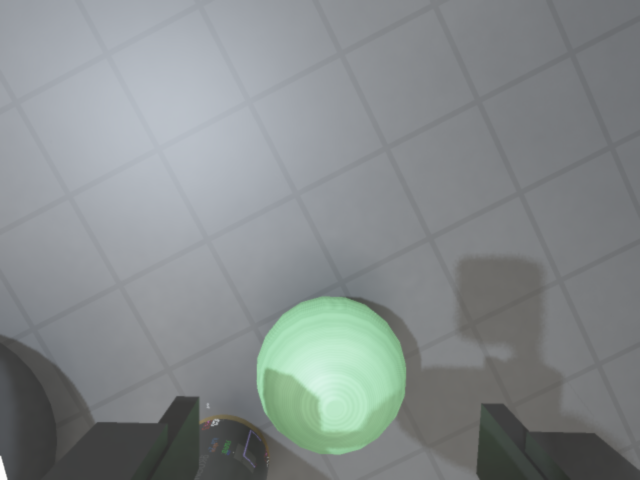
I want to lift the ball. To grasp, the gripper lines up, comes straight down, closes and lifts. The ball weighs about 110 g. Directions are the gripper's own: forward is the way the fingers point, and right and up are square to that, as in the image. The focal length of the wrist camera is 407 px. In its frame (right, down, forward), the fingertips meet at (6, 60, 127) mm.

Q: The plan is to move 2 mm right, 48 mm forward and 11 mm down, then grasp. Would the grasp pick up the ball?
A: No

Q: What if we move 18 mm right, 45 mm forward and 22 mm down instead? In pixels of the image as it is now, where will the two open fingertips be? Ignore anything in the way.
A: (271, 420) and (472, 424)

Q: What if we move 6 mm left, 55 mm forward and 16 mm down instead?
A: (221, 395) and (412, 400)

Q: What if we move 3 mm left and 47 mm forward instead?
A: (223, 367) and (424, 372)

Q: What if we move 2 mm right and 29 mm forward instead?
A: (226, 387) and (451, 392)

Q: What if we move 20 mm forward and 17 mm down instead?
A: (215, 443) and (452, 448)

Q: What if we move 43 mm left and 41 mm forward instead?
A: (123, 370) and (333, 376)

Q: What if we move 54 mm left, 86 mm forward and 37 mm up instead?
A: (140, 262) and (309, 267)
